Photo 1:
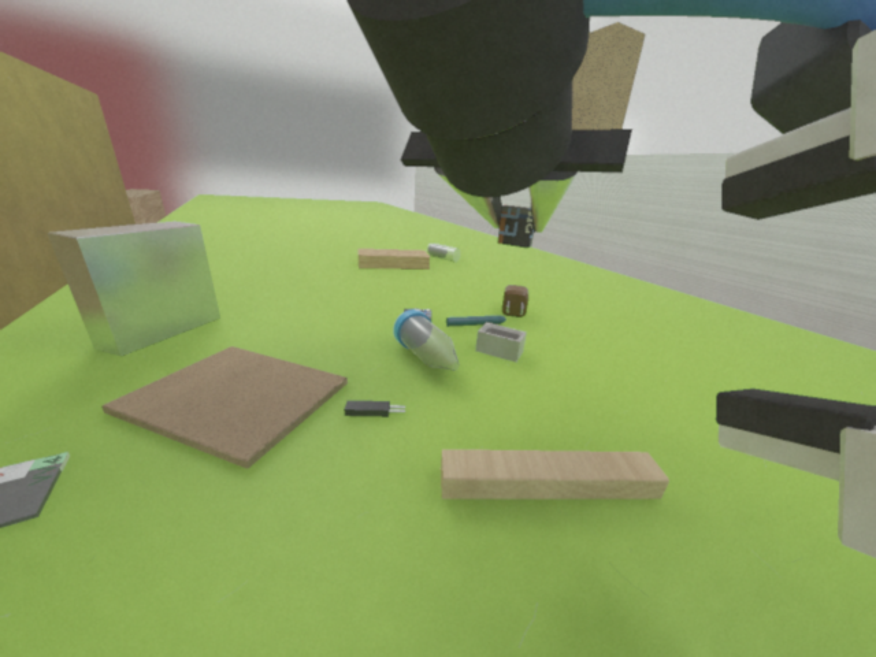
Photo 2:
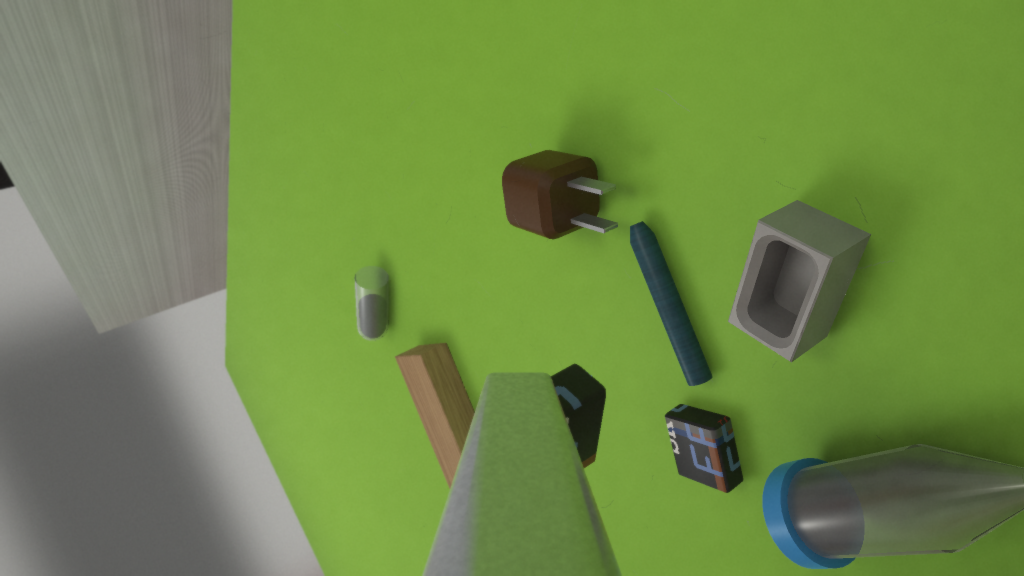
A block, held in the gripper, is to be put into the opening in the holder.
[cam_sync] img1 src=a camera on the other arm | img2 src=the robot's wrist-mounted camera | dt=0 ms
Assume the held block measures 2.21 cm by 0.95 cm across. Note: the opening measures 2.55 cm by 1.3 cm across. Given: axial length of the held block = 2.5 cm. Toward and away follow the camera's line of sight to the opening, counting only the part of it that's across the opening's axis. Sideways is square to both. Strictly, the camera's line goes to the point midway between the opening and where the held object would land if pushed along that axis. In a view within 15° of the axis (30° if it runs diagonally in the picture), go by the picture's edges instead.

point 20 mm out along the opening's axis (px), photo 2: [723, 324]
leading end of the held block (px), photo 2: [586, 412]
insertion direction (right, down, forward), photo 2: [0.79, -0.36, 0.50]
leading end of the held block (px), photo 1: [514, 245]
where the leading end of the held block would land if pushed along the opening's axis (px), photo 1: [501, 331]
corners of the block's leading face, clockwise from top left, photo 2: [577, 363], [606, 388], [594, 459], [568, 433]
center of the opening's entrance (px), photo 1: [502, 331]
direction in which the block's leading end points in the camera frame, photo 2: [0.79, -0.35, 0.50]
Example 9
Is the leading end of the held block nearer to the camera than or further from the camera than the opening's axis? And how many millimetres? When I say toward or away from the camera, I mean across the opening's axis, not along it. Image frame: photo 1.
further, 0.2 mm
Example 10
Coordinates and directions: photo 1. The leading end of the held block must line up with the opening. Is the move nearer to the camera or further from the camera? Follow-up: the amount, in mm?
nearer, 0.2 mm
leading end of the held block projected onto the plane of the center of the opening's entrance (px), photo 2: [773, 296]
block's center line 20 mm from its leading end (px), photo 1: [519, 214]
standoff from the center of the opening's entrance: 63.0 mm
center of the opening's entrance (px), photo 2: [774, 293]
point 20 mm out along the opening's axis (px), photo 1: [506, 306]
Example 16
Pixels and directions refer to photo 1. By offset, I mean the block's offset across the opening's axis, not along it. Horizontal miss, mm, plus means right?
-0.9 mm
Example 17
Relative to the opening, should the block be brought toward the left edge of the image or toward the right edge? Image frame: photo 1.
It should be brought toward the right edge.
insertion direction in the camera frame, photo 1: [-0.08, 0.91, 0.41]
